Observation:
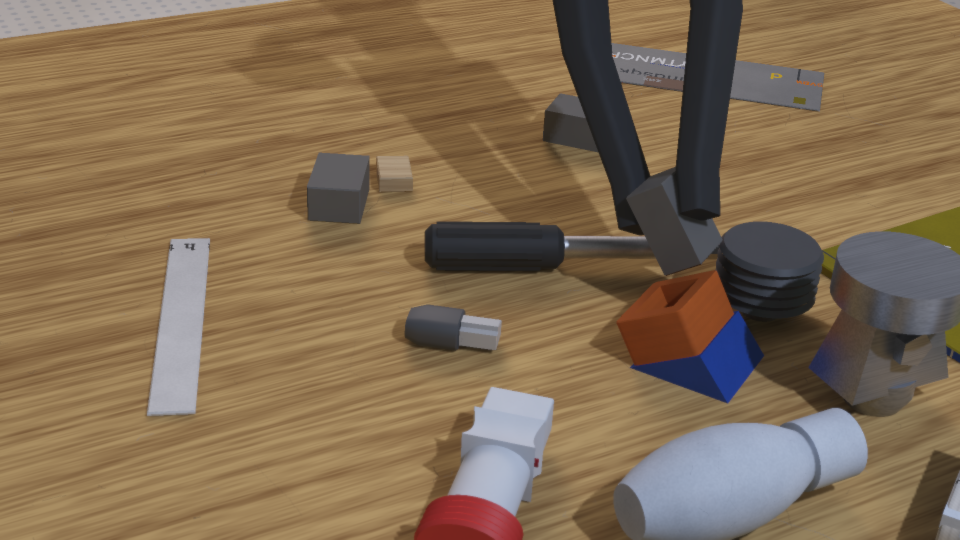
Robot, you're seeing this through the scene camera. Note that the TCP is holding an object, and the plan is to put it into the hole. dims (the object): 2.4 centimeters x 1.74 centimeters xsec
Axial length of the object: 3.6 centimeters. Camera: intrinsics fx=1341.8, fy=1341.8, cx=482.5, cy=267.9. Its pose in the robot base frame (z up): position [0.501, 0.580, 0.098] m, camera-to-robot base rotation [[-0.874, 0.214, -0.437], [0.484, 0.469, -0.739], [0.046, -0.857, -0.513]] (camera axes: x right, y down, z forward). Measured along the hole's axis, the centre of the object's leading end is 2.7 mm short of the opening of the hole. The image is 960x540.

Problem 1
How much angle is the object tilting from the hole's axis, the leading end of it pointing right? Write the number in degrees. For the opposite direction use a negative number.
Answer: 4
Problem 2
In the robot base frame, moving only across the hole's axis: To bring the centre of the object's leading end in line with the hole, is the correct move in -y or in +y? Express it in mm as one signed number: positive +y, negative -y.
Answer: 13.7
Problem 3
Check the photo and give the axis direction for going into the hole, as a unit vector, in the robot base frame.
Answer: [-0.26, 0.44, -0.86]
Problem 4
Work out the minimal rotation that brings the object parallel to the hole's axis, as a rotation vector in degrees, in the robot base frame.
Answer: [-5, -2, 0]
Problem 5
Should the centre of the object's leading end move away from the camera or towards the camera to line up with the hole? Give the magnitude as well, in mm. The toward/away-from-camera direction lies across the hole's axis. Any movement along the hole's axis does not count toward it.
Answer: 23.6 mm towards
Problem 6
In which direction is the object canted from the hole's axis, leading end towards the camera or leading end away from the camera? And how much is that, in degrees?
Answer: 3° towards
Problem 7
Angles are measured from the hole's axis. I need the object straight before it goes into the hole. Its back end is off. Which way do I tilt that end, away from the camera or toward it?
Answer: Toward the camera.
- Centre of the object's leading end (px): [694, 258]
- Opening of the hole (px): [666, 295]
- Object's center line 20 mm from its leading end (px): [672, 215]
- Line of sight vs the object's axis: 77°
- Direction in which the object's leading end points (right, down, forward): [0.46, 0.87, 0.16]
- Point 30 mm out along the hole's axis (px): [637, 226]
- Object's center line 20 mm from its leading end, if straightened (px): [676, 214]
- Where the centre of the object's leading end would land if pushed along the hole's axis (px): [696, 264]
